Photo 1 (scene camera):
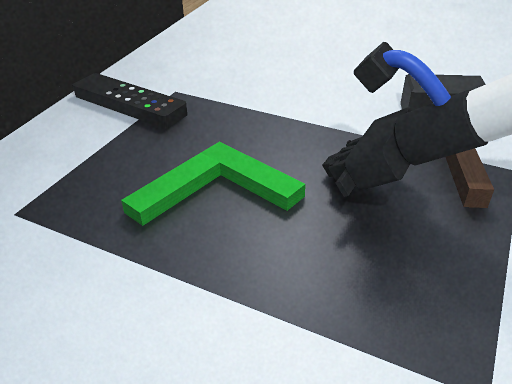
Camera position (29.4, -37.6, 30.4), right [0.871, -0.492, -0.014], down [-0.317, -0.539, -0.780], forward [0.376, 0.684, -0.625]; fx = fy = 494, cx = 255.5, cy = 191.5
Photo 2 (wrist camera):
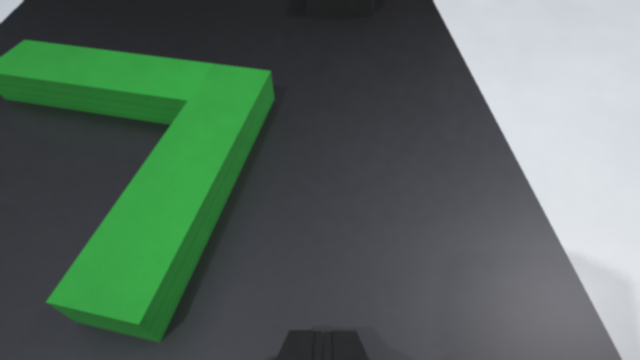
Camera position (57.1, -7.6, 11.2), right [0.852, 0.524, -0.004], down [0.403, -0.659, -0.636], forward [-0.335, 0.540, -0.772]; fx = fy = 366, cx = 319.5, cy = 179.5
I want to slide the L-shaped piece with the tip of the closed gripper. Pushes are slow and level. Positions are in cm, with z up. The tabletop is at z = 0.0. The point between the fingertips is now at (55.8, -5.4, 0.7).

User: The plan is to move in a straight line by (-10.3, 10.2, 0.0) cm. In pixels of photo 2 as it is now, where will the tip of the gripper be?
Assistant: (255, 58)

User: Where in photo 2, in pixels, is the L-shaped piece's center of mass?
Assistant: (147, 124)

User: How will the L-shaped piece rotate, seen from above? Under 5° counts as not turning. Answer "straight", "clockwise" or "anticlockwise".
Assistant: anticlockwise
